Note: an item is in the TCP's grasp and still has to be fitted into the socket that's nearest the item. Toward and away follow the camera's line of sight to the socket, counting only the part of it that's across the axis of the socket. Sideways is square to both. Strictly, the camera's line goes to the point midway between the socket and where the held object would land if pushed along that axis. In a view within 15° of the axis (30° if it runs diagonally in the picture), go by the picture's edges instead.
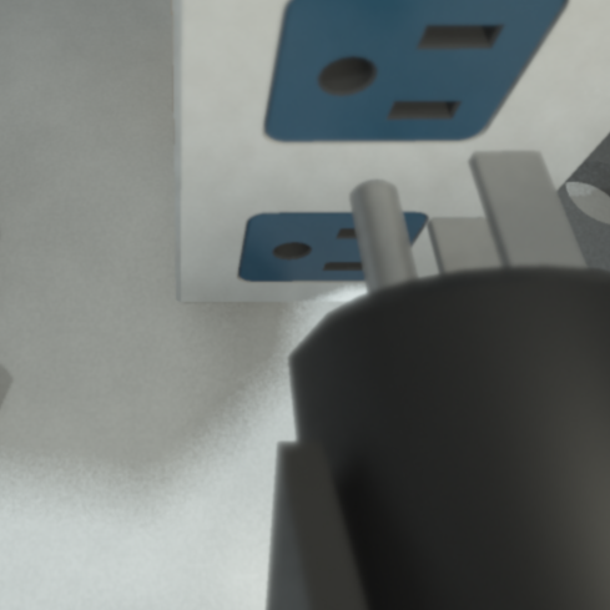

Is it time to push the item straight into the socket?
Yes. It's lined up and straight, so guide it straight in.
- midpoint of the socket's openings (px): [396, 76]
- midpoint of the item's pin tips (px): [428, 189]
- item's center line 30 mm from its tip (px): [516, 514]
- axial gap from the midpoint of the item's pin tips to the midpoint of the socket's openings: 0.0157 m
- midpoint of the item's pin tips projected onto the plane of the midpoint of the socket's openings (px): [398, 76]
